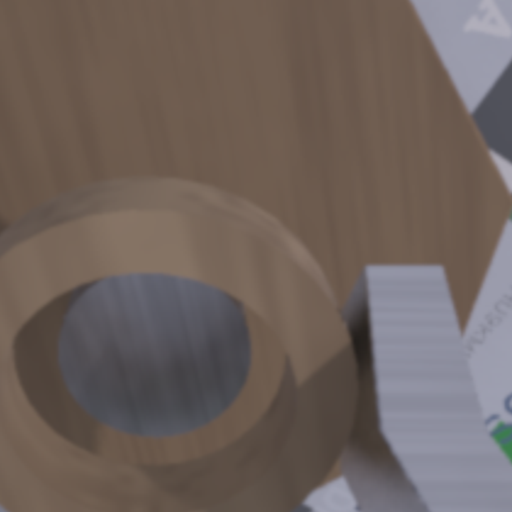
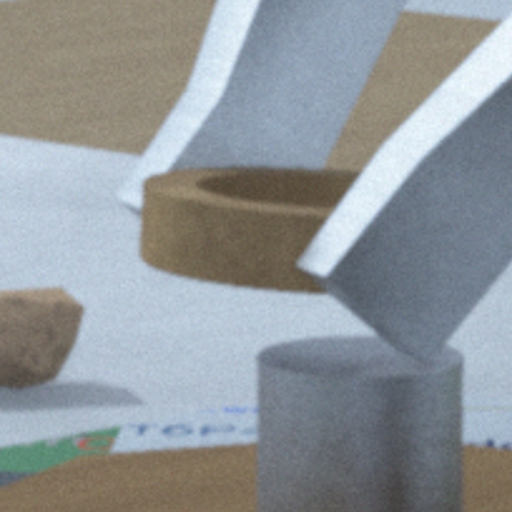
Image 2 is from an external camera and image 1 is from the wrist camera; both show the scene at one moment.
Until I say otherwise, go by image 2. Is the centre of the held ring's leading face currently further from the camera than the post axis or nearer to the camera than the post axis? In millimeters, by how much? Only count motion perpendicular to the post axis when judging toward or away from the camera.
nearer, 2.8 mm

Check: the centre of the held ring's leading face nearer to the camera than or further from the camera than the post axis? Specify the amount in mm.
nearer, 2.8 mm

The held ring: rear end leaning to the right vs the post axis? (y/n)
yes

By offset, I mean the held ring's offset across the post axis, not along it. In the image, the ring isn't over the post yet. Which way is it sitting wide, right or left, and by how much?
Left, 4.8 mm

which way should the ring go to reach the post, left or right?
right

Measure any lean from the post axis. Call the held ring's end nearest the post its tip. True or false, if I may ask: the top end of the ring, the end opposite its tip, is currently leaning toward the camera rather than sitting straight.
False

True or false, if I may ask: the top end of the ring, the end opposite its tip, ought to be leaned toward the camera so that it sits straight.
True
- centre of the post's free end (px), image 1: (154, 356)
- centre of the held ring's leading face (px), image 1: (149, 359)
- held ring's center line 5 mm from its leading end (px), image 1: (148, 385)
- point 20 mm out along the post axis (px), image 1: (150, 450)
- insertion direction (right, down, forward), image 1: [0.00, -0.45, 0.89]
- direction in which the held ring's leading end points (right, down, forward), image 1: [0.00, -0.52, 0.86]
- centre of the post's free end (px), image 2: (360, 356)
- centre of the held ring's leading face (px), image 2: (318, 267)
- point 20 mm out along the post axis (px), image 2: (360, 186)
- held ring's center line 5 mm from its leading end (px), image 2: (321, 224)
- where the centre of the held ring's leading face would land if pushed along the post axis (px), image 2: (319, 361)
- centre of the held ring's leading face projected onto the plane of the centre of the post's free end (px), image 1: (152, 316)

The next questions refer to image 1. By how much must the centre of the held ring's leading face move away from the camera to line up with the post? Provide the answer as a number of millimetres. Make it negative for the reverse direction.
5.5

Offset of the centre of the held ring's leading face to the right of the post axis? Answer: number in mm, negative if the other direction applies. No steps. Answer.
-0.6
